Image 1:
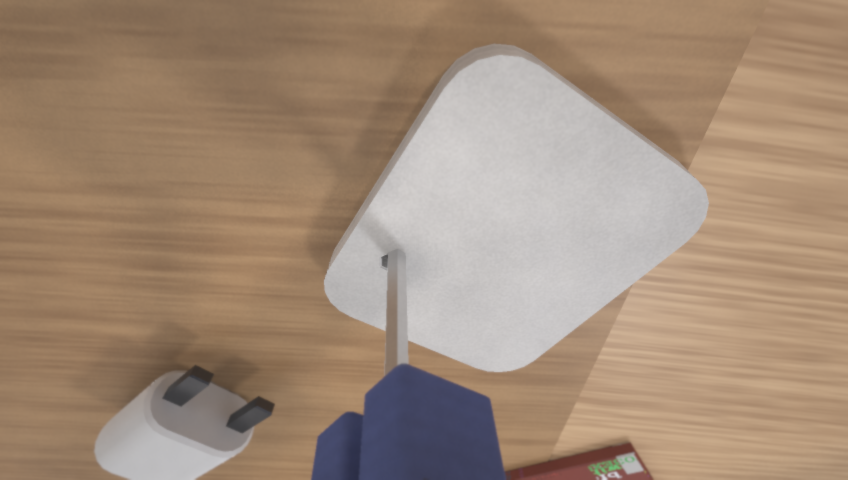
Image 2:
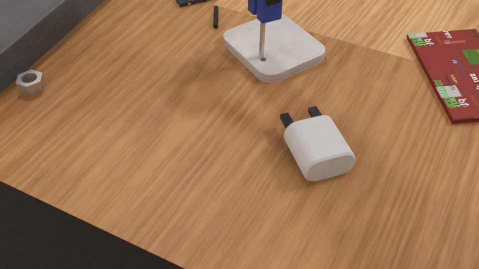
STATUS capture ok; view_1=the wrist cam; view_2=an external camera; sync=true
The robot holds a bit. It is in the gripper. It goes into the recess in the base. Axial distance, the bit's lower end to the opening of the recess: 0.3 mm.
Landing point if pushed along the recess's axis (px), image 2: [261, 57]
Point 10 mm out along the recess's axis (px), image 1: [387, 292]
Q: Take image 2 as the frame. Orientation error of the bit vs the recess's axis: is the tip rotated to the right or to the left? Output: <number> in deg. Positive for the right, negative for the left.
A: -2
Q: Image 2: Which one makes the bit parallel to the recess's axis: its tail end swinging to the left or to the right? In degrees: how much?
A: Left, 2 degrees
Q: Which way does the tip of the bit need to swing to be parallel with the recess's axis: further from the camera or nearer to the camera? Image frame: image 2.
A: Further
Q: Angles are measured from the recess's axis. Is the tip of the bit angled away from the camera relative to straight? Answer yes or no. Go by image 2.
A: no
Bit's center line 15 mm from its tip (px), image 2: [262, 41]
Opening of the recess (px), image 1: [391, 262]
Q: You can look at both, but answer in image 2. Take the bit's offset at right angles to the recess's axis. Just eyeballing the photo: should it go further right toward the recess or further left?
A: It should go further right.
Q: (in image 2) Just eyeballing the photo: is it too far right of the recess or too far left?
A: It's too far left.
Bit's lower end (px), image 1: [396, 255]
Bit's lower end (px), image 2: [261, 57]
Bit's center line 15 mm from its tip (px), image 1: [396, 302]
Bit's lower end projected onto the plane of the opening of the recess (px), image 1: [396, 255]
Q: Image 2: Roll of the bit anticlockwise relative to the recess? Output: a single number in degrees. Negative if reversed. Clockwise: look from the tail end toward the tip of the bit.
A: -5
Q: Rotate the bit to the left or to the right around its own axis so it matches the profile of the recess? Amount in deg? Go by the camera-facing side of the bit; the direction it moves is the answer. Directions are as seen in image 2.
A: Right, 5 degrees
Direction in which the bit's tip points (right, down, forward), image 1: [-0.05, -0.61, 0.79]
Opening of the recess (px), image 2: [263, 59]
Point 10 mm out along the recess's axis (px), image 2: [263, 49]
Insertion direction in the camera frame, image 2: [0.02, 0.71, 0.70]
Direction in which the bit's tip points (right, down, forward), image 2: [-0.01, 0.75, 0.66]
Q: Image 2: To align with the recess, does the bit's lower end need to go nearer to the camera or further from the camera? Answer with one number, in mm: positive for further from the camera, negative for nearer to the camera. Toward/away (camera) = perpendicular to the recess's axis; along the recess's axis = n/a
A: -2
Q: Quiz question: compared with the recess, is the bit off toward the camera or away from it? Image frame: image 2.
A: Away from it
